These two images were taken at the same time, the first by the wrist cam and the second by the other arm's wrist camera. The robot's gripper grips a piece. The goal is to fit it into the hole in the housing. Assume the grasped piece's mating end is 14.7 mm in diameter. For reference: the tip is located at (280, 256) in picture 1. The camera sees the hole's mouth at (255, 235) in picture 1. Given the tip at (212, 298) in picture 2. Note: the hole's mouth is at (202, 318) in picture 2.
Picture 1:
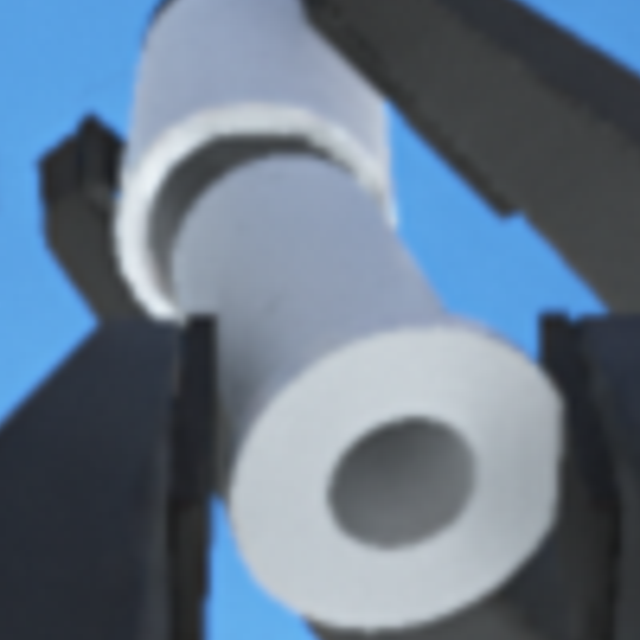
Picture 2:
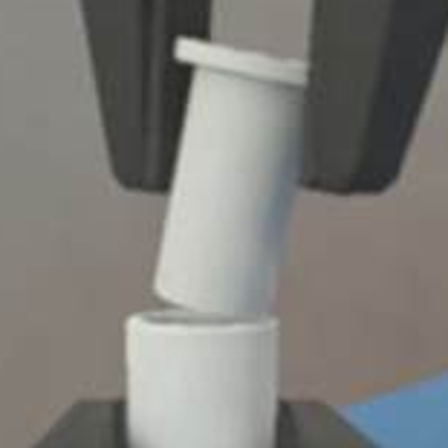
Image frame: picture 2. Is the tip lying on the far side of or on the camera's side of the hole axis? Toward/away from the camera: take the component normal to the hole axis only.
Camera's side

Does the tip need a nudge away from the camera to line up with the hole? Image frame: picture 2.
Yes

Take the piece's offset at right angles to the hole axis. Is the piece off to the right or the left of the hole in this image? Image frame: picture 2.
The right

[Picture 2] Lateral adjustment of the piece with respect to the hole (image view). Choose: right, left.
Left

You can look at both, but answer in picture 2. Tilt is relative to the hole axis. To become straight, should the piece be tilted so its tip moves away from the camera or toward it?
It should be tilted so its tip moves toward the camera.

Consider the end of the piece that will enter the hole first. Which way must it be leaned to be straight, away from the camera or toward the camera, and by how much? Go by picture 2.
Toward the camera, 8°

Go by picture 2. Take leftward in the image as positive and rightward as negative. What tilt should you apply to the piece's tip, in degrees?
-11°
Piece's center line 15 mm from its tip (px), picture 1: (339, 365)
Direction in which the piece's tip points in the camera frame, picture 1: [-0.23, -0.50, 0.84]
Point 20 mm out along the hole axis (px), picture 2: (204, 153)
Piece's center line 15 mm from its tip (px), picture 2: (238, 177)
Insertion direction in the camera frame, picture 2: [0.00, 0.97, 0.25]
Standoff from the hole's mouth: 0.26 cm
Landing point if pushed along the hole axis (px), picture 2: (211, 319)
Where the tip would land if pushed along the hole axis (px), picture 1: (280, 239)
